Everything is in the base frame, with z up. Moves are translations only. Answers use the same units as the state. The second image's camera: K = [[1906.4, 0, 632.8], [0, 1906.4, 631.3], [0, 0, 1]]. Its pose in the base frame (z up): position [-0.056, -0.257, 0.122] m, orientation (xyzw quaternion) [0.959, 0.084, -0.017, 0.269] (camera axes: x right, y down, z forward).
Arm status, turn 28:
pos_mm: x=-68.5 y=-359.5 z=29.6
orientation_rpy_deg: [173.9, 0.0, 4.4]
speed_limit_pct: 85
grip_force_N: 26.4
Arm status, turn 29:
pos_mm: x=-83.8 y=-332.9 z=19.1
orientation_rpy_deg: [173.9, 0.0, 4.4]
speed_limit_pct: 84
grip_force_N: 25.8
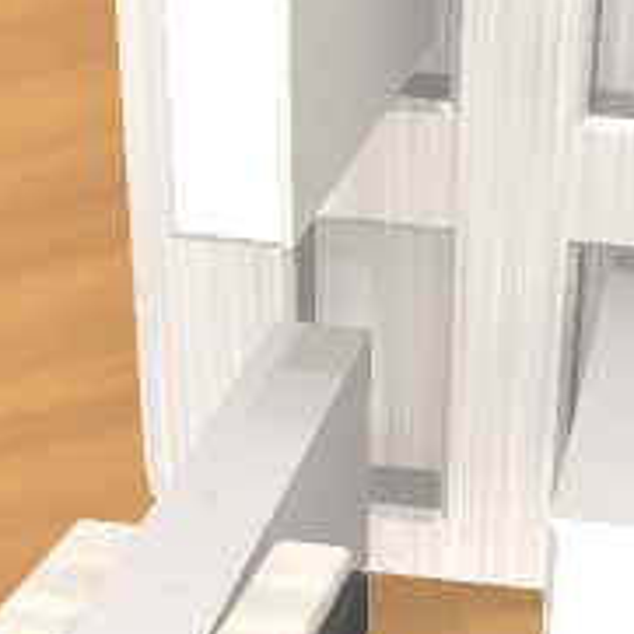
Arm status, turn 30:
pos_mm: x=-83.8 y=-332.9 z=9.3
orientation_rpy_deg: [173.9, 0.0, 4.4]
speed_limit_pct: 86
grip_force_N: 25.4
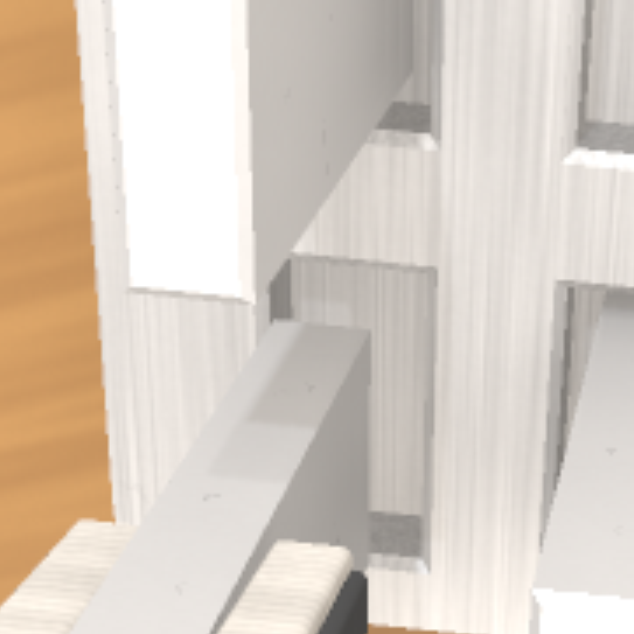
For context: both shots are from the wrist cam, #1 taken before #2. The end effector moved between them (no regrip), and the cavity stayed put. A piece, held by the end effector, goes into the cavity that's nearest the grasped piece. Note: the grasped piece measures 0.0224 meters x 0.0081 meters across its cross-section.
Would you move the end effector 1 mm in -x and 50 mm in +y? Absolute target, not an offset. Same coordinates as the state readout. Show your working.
Now at x=-83.8 y=-332.9 z=9.3
Move by x=-1.0 y=50.0 z=0.0
x: -83.8 - 1.0 = -84.8
y: -332.9 + 50.0 = -282.9
z: 9.3 + 0.0 = 9.3
So: x=-84.8 y=-282.9 z=9.3
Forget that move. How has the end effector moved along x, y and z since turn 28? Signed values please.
x=-15.3 y=26.6 z=-20.3
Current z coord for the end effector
9.3
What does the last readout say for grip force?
25.4 N
